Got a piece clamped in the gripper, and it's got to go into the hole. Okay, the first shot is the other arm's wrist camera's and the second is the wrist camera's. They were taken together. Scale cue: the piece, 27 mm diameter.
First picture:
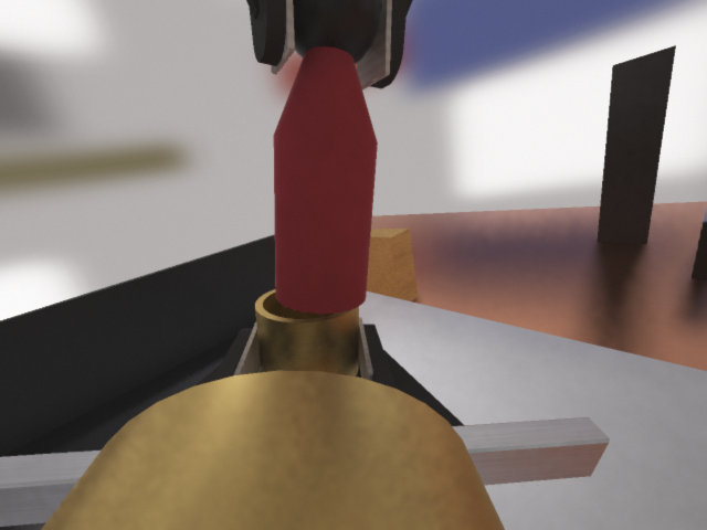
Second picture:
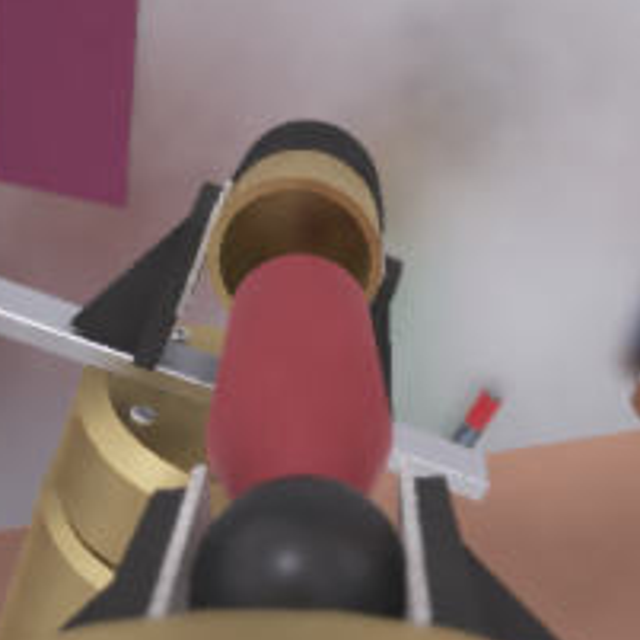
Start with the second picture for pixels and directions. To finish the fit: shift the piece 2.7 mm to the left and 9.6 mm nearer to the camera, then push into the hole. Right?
Not yet. Swing the piece's back end 3° to the left, pivoting on its leading end. Then make that move, and push it straight in.
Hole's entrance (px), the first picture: (308, 299)
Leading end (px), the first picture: (321, 296)
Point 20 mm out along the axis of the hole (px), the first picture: (305, 240)
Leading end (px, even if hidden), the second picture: (300, 318)
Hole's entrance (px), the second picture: (295, 263)
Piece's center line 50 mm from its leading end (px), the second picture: (300, 467)
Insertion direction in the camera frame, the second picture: [-0.07, -0.37, 0.93]
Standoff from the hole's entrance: 4.5 mm
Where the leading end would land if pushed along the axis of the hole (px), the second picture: (301, 310)
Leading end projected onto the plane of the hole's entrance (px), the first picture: (321, 309)

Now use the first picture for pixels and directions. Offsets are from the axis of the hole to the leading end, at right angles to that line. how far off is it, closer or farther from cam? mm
closer, 9.0 mm

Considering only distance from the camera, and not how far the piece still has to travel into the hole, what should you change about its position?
Move it farther from the camera
